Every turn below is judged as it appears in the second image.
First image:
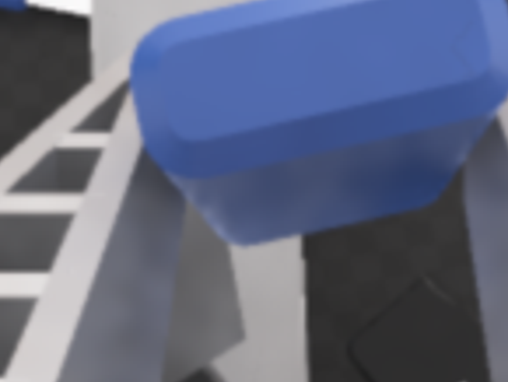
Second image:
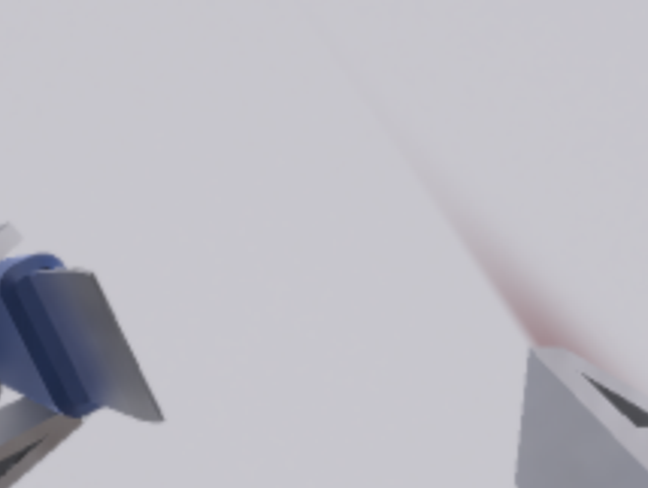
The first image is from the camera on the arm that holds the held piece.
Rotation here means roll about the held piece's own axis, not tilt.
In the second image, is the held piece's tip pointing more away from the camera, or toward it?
Toward

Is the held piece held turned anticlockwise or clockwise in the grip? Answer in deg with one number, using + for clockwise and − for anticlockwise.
+13
